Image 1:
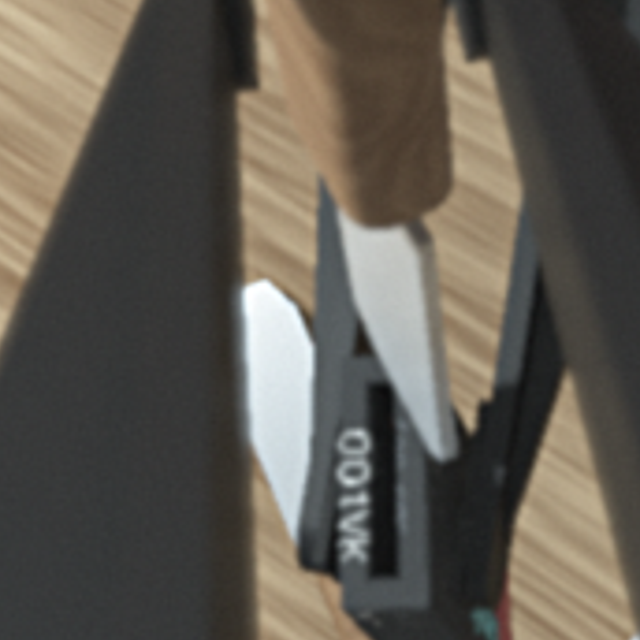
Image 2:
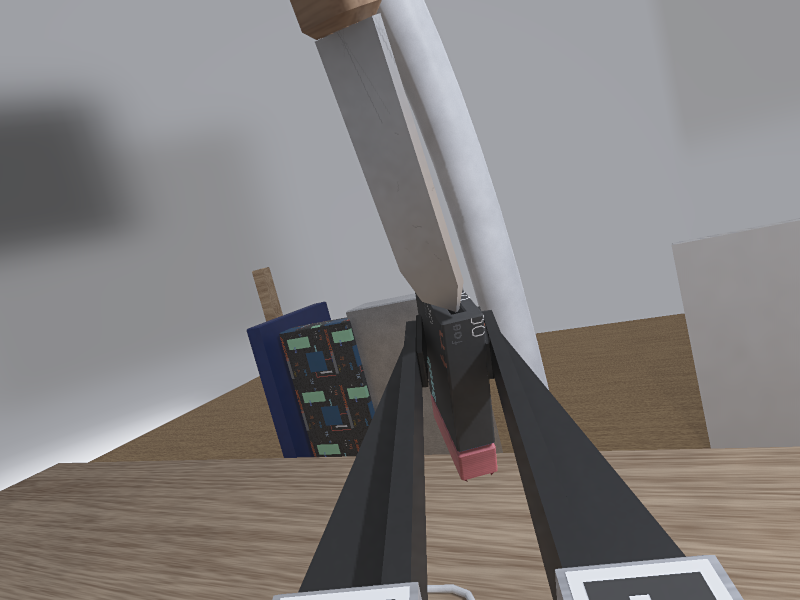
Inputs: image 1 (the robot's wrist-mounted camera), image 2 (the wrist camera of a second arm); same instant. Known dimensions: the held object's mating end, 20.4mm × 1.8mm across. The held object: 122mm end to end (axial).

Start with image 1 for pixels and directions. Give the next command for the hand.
Tilt the held object's rear end 10 degrees left, pivoting on its tip. Twist it 27 degrees clockwise, as seen from its rear end. Move the held object 3.9 mm left and 7.7 mm down in the image. Then guide it straight in.
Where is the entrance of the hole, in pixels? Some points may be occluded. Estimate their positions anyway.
[383, 477]
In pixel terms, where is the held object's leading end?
[408, 401]
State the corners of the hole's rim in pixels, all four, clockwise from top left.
[368, 383], [395, 381], [399, 577], [370, 578]
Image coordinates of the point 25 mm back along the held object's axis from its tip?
[395, 311]
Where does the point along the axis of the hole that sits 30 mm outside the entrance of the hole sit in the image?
[309, 378]
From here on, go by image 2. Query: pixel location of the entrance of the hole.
[444, 294]
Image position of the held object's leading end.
[439, 305]
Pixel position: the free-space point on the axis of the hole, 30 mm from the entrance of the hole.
[429, 173]
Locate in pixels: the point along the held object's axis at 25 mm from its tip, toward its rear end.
[405, 206]
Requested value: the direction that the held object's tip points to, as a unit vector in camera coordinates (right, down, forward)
[0.32, 0.84, 0.44]
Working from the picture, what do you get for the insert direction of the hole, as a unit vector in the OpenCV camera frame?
[0.15, 0.89, 0.42]
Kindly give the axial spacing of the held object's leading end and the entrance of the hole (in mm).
1.2
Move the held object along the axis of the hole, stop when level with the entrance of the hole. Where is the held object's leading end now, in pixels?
[440, 310]
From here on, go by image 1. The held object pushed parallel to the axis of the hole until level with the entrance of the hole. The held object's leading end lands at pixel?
[411, 405]
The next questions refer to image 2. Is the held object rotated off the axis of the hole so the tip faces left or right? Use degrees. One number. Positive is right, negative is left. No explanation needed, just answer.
10
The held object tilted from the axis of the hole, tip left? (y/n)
No
